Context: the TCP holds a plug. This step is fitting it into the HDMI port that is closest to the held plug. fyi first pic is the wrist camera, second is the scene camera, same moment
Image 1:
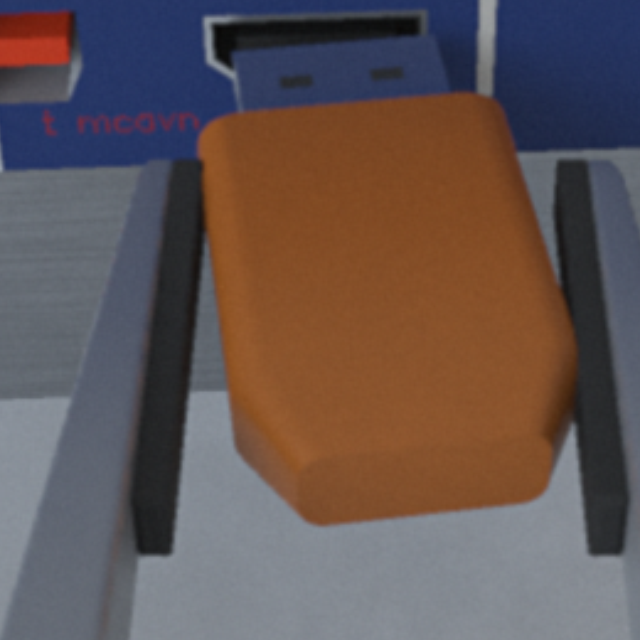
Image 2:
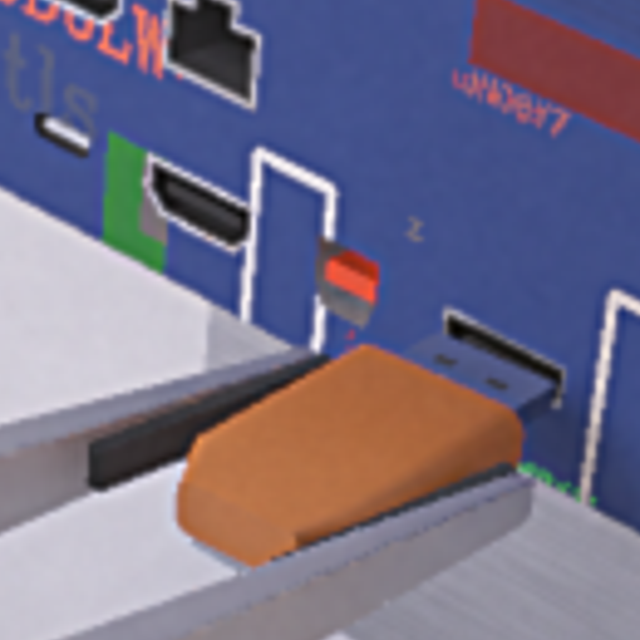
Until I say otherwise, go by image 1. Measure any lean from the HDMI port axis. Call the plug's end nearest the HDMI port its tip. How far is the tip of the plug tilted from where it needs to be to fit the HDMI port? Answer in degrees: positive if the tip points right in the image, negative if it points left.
-5°

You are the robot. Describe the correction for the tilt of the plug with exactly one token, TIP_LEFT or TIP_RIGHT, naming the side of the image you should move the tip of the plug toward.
TIP_RIGHT

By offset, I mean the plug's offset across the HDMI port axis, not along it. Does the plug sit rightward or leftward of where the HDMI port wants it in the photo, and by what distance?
Rightward, 1.1 mm

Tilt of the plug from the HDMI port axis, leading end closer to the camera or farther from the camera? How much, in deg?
1 degree closer

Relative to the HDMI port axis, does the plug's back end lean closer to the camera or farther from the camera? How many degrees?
1 degree farther
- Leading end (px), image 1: x=333, y=67
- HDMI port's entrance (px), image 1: x=316, y=48
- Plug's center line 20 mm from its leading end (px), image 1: x=375, y=256
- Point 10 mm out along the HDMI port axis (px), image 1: x=321, y=135
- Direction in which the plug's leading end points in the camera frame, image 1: [-0.15, -0.63, 0.76]
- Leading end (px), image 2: x=495, y=377
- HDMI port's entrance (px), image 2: x=501, y=364
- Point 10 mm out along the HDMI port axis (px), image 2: x=431, y=397
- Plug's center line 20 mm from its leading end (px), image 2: x=366, y=454
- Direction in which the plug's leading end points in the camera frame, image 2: [0.68, -0.44, 0.59]
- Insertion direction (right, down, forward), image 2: [0.74, -0.39, 0.55]
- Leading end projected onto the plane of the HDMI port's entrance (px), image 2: x=510, y=370
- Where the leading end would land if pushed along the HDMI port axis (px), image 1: x=332, y=49
